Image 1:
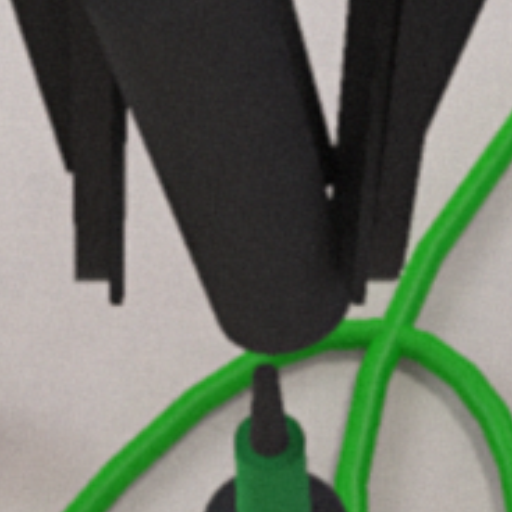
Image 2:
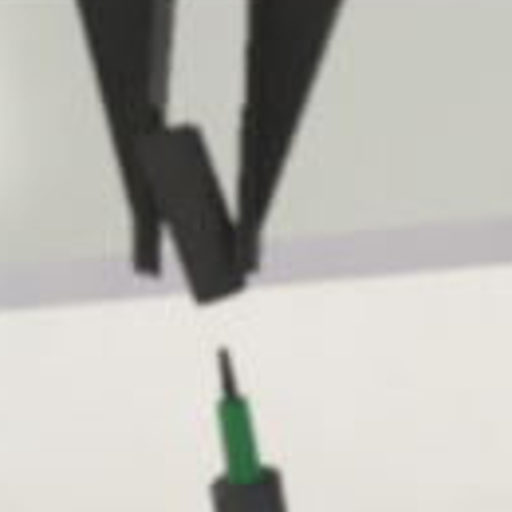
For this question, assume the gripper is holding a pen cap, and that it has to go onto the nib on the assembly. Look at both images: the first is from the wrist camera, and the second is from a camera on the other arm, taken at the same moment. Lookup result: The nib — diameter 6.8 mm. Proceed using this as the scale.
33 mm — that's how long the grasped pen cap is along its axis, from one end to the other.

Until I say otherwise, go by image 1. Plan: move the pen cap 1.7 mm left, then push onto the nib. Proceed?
Not yet. Tilt the pen cap's top 10° right, pivoting on its leading end. Then make that move, and guide it straight on.

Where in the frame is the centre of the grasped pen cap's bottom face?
(283, 300)

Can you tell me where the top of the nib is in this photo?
(265, 373)

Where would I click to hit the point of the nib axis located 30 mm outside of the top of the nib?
(249, 112)

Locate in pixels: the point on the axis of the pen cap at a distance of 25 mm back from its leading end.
(200, 58)

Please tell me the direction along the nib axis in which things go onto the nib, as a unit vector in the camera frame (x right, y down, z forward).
[0.14, 0.56, 0.82]

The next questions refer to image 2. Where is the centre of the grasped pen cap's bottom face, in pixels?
(222, 297)

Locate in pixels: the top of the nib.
(222, 348)

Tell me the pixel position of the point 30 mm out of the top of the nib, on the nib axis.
(195, 193)

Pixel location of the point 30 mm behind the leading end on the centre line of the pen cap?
(167, 145)

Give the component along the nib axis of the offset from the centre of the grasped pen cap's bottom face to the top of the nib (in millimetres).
9.9 mm

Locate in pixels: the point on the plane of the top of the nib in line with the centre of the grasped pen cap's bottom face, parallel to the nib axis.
(231, 347)

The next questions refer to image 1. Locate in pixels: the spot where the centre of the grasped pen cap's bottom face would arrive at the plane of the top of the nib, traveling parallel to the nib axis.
(286, 374)

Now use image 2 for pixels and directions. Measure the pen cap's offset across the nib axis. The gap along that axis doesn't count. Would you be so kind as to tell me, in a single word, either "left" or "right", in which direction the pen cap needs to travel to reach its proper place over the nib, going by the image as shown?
left

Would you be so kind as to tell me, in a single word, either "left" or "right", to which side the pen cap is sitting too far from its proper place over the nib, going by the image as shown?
right
